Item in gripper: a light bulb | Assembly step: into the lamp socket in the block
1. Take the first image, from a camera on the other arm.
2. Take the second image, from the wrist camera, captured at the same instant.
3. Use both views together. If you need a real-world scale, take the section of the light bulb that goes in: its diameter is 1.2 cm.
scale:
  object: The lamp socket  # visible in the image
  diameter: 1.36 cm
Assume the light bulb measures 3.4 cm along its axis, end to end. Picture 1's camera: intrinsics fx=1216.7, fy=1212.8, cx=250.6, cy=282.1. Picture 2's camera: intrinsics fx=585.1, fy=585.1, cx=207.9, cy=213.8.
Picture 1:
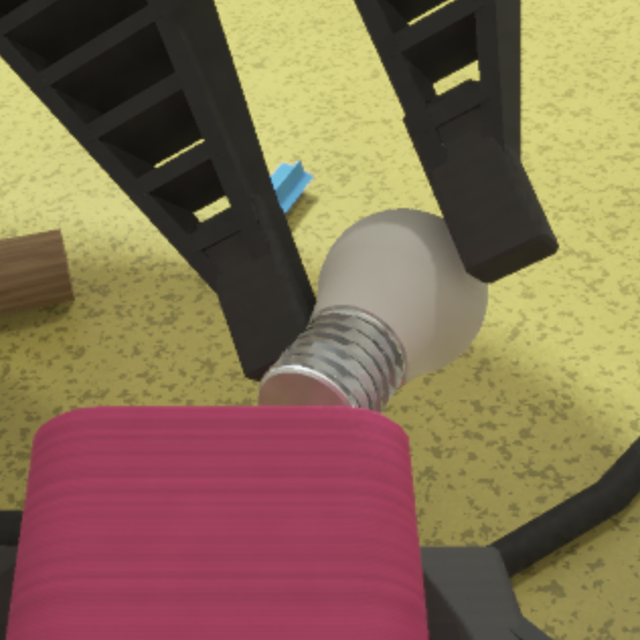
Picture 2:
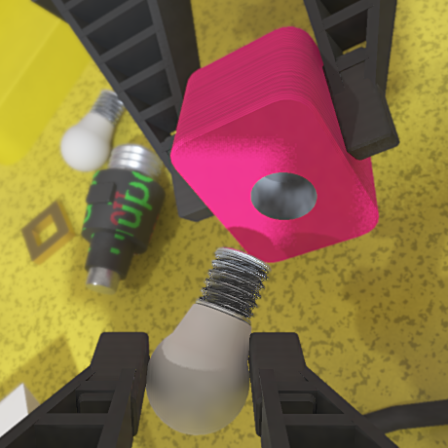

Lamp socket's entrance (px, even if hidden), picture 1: [219, 535]
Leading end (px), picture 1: [305, 417]
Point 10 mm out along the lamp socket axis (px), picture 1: [221, 444]
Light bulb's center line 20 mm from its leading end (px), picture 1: [386, 313]
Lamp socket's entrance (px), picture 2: [283, 197]
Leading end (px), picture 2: [244, 258]
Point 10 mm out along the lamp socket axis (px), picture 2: [282, 232]
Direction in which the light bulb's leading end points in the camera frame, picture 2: [0.37, -0.90, 0.25]
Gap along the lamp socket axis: 13 mm
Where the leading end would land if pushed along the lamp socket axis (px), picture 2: [248, 210]
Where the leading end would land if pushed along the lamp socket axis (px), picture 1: [309, 536]

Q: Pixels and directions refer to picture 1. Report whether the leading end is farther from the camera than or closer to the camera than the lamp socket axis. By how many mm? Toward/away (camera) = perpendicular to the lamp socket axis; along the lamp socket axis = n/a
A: 0 mm

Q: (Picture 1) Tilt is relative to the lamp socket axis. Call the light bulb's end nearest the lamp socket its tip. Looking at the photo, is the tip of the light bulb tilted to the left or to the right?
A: To the left.

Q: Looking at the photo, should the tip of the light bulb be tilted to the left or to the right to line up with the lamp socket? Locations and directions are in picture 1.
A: To the right.

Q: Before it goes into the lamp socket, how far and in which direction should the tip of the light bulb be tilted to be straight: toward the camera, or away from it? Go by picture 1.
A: 15° away from the camera
